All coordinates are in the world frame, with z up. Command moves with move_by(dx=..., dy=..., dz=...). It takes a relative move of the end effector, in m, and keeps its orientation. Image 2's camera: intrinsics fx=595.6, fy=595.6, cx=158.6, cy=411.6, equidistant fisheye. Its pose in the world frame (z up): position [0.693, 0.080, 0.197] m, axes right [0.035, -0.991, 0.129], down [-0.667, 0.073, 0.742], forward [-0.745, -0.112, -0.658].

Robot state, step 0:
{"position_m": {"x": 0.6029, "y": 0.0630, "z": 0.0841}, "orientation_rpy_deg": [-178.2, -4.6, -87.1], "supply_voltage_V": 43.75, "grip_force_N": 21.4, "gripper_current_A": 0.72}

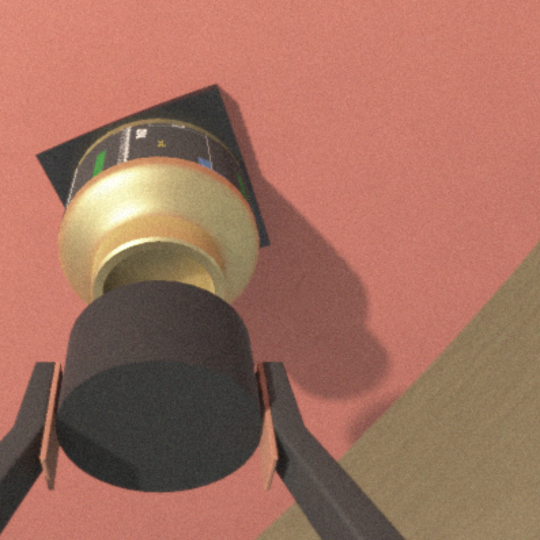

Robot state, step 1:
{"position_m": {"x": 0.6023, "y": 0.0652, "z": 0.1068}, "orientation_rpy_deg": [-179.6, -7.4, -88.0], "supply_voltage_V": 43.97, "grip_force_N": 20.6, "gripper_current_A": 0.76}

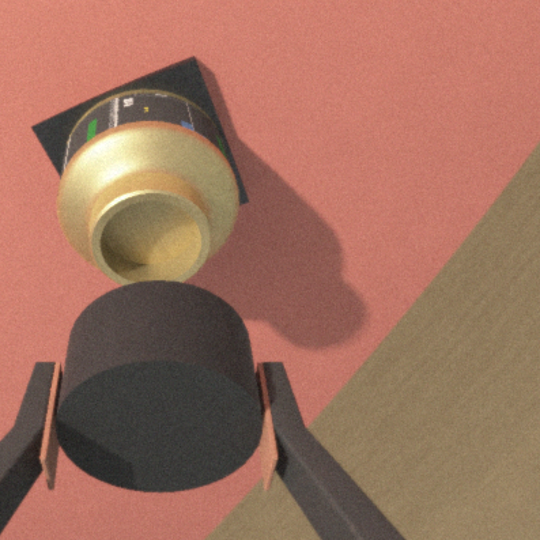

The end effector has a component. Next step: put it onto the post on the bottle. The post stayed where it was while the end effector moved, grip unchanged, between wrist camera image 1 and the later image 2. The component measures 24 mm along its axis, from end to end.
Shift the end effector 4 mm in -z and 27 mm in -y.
move_by(dx=0.0000, dy=-0.0270, dz=-0.0040)
